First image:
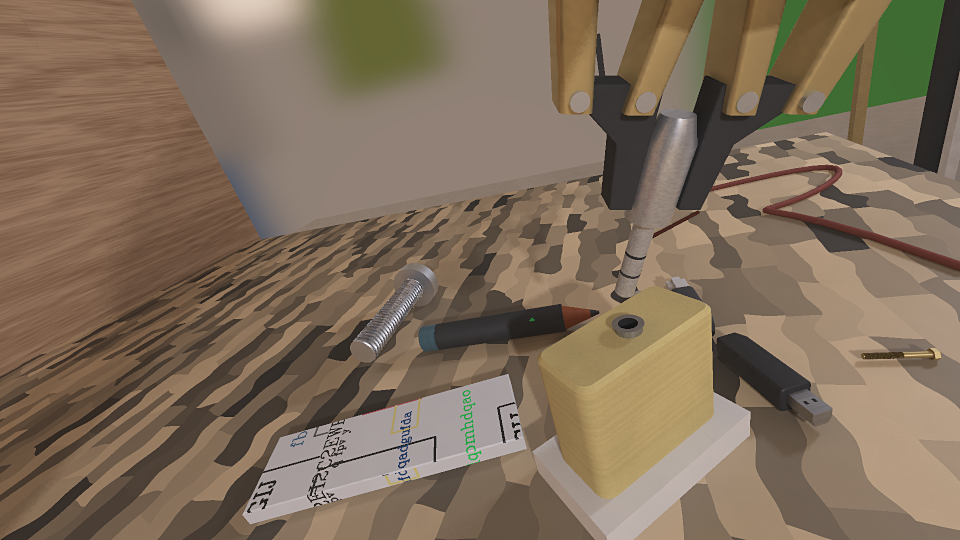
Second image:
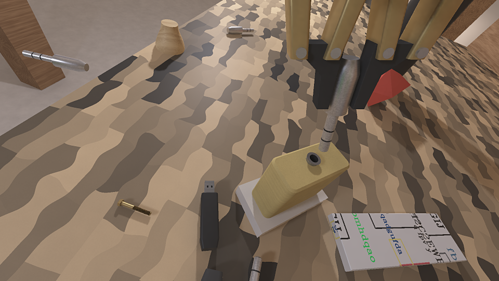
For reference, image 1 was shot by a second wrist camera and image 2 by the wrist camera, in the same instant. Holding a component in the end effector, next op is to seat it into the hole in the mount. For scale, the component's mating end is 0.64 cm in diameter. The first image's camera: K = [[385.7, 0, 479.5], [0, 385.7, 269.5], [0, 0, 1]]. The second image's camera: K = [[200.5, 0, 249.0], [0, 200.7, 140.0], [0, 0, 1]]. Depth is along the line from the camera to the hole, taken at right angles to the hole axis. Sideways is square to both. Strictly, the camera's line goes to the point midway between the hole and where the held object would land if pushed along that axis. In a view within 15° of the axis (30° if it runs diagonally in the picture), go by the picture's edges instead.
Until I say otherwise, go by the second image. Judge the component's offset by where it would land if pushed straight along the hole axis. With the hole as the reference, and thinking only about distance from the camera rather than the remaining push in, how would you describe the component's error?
Closer to the camera than the target

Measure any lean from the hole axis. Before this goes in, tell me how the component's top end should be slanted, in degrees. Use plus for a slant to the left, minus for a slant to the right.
-20°

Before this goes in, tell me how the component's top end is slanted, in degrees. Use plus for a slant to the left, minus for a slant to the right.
+20°

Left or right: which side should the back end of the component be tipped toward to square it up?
Right
